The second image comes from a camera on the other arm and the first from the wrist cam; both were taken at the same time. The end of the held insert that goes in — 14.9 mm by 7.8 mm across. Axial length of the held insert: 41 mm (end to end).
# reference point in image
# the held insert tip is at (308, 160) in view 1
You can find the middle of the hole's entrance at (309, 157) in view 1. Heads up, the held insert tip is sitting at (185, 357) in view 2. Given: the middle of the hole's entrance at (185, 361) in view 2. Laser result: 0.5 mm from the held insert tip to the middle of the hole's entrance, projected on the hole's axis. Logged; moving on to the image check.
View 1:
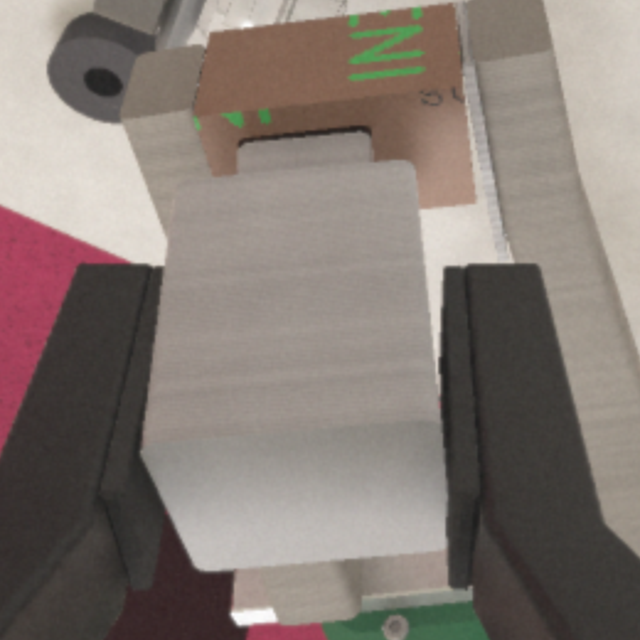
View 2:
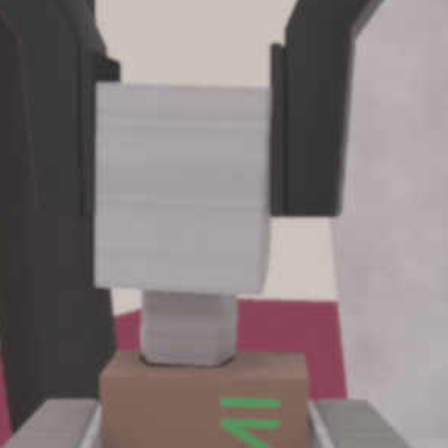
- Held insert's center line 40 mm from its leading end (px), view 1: (308, 493)
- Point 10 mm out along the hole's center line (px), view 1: (305, 221)
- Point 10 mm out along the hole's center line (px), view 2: (185, 296)
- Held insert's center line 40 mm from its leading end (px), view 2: (192, 91)
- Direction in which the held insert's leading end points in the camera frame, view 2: [-0.03, 0.98, 0.18]
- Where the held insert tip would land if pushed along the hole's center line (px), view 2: (185, 361)
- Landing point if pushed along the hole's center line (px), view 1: (308, 157)

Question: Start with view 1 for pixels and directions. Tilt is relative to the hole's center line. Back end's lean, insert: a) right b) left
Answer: a

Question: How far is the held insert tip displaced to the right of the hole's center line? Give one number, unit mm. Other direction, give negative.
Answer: 0

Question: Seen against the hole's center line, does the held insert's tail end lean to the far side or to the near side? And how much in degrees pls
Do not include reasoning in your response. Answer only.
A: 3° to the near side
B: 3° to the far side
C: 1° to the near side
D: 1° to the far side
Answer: B

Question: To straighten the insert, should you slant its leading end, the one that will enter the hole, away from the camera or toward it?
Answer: away

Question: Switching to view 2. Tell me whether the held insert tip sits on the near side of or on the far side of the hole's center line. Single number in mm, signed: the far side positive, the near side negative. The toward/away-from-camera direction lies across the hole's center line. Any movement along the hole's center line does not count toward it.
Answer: 0

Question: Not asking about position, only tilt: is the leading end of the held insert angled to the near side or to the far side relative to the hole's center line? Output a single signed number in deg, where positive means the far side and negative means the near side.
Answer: +3

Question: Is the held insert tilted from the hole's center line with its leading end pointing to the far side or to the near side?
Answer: Far side
